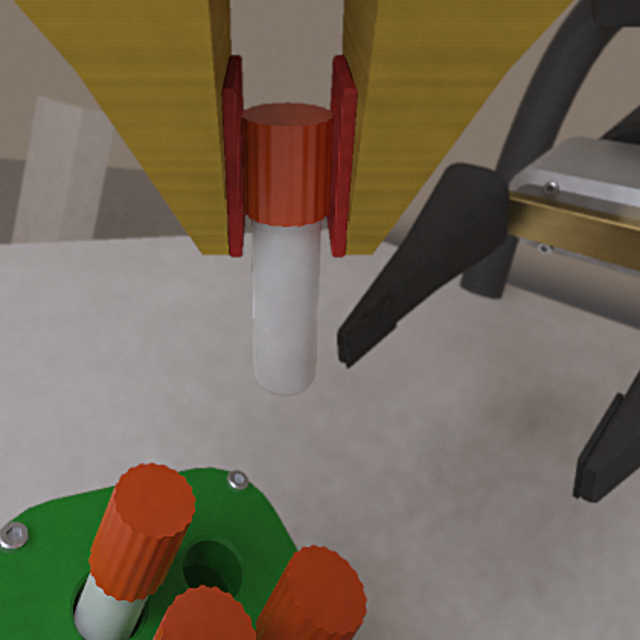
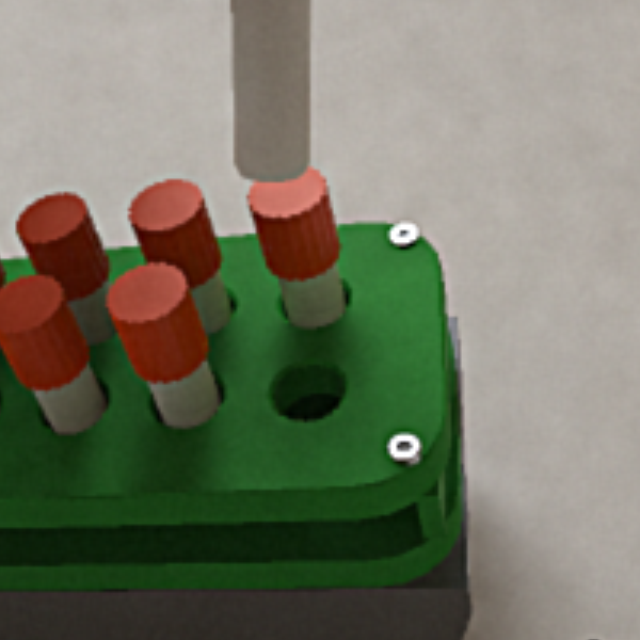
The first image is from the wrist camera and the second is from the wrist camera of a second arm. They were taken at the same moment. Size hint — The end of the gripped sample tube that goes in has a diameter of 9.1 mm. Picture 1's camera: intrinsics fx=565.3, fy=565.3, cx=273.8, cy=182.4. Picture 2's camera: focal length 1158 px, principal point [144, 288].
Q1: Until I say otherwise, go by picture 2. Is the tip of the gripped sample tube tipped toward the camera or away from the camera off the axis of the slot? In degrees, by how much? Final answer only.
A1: toward, 17°

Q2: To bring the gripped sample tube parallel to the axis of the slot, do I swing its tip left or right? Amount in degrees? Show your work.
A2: Tip at [272, 170]
10 mm back along its center line: [271, 89]
If it were straight, that would be at [254, 103]
The difference has a component of 20.5 px right
At about 8.7 px/mm, that's 20.5 / 8.7 = 2.4 mm
Its rear end leans asin(2.4 / 10) = 14° that way, so its tip points left
Final answer: right, 14°

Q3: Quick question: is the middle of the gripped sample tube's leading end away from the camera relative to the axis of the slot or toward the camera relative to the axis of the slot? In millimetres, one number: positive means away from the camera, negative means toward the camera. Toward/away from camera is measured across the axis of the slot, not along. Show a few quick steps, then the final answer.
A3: Picture 2: tip at [272, 170], slot at [307, 389]
Picture 1: tip at [285, 376], slot at [214, 568]
Let g be the gap along the axis, d the offset away from picture 2's camera, and s the offset to the right in picture 2
s ≈ 3.0 mm
In picture 2 it looks 26.5 mm out along the axis: 0.66 g + 0.75 d - 0.01 s = 26.5
In picture 1 it looks 24.8 mm out along the axis: 0.62 g - 0.71 d + 0.32 s = 24.8
Solving: g = 39.3 mm, d = 0.8 mm
Final answer: +0.8

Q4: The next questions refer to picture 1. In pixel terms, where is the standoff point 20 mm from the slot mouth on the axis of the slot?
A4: [256, 482]

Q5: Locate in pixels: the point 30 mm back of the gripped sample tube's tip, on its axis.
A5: [286, 187]

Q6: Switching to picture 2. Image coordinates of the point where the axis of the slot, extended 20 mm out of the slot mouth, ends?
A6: [280, 292]

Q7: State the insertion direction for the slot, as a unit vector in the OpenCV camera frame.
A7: [0.27, 0.70, 0.66]

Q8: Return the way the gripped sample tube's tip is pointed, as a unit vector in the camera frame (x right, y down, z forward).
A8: [0.05, 0.90, 0.44]

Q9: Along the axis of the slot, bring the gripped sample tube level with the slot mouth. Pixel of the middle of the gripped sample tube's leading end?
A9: [326, 380]

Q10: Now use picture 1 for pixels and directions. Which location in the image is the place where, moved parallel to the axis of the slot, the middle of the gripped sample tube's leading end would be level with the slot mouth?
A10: [199, 555]

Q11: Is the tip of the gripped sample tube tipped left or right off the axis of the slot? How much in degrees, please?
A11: right, 19°

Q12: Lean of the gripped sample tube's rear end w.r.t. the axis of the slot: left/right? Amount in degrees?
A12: left, 19°
